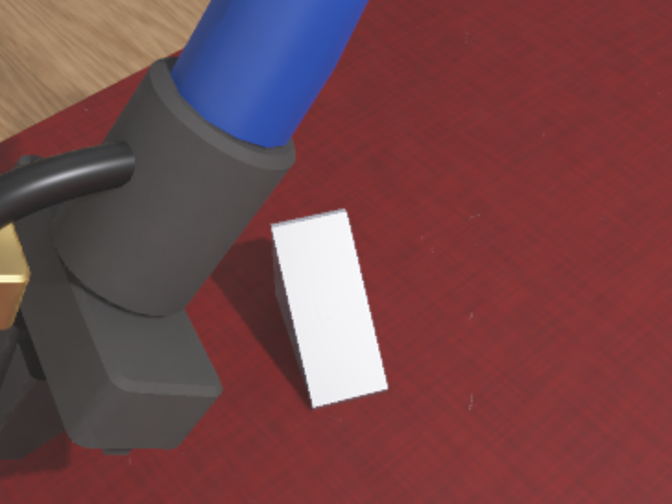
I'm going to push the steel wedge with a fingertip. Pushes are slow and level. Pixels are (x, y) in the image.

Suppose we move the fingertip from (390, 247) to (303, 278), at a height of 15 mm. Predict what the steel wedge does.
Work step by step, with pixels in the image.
In the image, it goes mostly left.
The center of mass is at (323, 302).
The push's line passes above the center of mass.
Pushing left, above the center of mass, turns it counterclockwise.
Answer: It slides, and turns counterclockwise by about 35° (seen from above).
